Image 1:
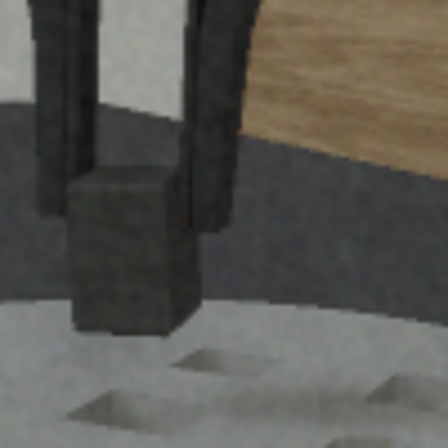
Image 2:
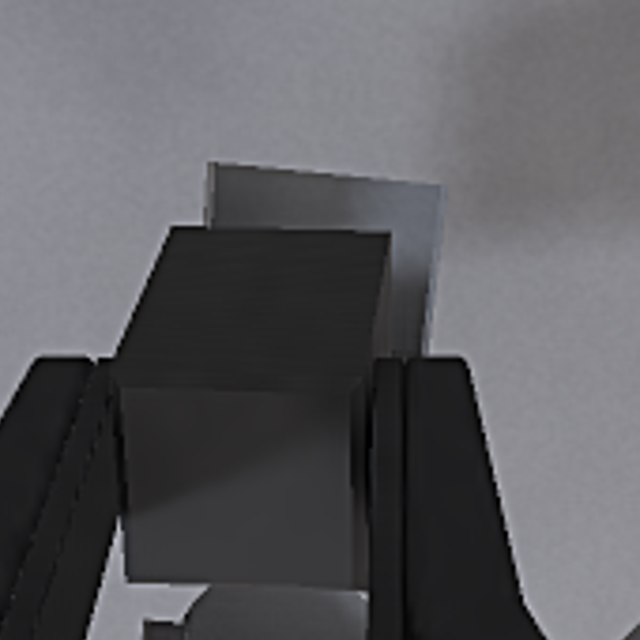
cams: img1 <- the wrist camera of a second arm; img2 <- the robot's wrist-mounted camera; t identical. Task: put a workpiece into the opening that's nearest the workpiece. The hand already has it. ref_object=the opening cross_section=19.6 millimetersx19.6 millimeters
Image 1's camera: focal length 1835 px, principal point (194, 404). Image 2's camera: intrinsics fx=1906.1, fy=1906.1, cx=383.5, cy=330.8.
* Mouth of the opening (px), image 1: (141, 412)
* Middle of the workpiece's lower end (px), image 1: (138, 322)
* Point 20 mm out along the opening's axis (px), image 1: (145, 291)
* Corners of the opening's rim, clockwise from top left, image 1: (58, 418), (112, 389), (220, 407), (171, 437)
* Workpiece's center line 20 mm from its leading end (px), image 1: (132, 200)
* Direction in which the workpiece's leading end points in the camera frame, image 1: [0.04, 0.95, 0.31]
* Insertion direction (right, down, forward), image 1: [-0.04, 0.96, 0.28]
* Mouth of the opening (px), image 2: (317, 285)
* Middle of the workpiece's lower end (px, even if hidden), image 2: (285, 322)
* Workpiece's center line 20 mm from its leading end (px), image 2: (247, 457)
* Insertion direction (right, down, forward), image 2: [0.01, -0.40, 0.92]
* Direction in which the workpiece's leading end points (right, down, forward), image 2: [0.08, -0.45, 0.89]
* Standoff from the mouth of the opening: 14.1 mm
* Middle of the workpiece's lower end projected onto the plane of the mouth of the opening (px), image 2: (295, 255)
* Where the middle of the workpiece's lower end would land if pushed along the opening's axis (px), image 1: (135, 406)
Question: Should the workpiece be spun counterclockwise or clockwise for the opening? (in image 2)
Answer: Clockwise
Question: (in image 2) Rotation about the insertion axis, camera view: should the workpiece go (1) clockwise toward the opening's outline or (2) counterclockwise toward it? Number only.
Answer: 1
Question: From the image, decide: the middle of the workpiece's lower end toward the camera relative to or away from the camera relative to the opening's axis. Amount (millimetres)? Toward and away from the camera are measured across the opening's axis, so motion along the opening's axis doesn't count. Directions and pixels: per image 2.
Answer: Toward, 2.4 mm
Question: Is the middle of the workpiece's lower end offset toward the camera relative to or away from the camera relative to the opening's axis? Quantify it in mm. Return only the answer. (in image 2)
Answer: Toward, 2.4 mm
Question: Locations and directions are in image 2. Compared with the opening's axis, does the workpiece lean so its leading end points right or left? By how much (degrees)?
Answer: Right, 4°
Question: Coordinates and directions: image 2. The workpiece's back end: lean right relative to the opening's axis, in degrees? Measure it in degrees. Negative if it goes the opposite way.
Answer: -4
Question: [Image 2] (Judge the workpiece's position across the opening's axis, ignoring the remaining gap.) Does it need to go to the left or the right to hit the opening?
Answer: right
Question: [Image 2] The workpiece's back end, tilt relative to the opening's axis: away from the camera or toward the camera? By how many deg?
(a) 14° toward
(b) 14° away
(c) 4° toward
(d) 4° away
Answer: d
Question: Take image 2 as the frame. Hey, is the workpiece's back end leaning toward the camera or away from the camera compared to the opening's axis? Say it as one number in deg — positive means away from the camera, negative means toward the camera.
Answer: 4
